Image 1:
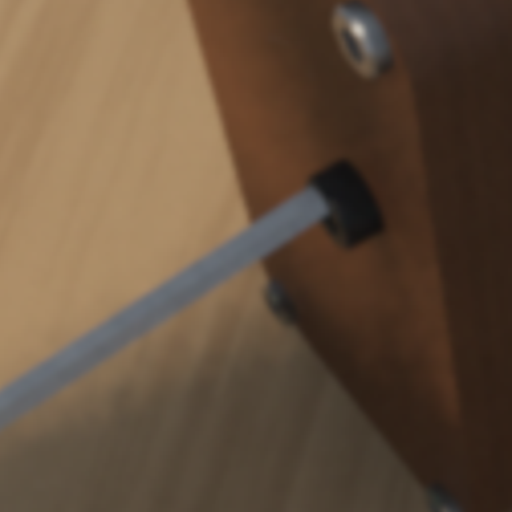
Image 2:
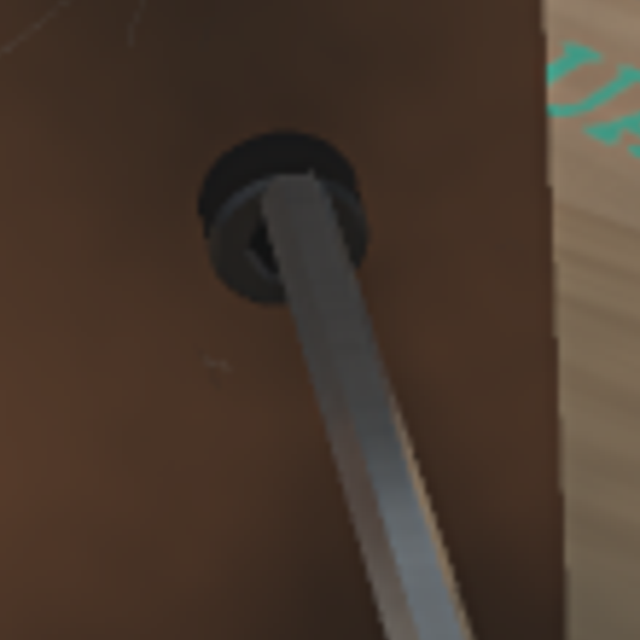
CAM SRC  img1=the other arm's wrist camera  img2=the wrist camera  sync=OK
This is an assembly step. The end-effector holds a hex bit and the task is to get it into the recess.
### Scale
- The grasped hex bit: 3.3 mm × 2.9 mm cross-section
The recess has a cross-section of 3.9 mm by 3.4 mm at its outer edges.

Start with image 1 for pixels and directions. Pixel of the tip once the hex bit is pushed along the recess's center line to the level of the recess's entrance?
(323, 197)
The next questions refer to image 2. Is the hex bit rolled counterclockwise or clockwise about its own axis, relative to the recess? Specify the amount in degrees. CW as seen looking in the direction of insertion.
clockwise, 7°
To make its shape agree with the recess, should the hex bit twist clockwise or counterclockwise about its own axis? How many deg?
counterclockwise, 7°
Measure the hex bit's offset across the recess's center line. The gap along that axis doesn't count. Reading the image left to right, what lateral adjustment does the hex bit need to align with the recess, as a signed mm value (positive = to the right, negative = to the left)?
-0.7 mm
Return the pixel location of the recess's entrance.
(289, 245)
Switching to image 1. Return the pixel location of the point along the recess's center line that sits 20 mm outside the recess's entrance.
(135, 321)
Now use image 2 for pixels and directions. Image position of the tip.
(293, 195)
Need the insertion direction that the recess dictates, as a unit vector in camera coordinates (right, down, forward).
[-0.04, -0.55, 0.83]
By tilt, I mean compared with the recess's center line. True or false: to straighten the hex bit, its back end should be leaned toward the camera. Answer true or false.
true
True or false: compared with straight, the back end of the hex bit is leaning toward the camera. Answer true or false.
false
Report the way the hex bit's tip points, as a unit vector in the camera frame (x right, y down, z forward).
[-0.09, -0.60, 0.80]
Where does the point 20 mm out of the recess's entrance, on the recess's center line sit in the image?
(354, 515)
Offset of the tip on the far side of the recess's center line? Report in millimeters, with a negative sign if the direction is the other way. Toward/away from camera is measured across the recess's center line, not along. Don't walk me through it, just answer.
-3.0
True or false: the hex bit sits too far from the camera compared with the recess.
False
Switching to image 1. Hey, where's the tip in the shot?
(320, 199)
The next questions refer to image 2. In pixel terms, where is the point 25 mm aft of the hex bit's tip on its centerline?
(408, 568)
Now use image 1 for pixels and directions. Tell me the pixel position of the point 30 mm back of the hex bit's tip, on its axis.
(38, 384)
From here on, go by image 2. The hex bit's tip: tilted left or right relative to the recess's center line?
left
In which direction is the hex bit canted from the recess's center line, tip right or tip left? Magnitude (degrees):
left, 2°
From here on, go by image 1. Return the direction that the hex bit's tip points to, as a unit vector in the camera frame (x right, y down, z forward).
[0.77, -0.57, 0.29]
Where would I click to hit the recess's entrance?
(325, 215)
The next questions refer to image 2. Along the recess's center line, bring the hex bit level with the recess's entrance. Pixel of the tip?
(292, 192)
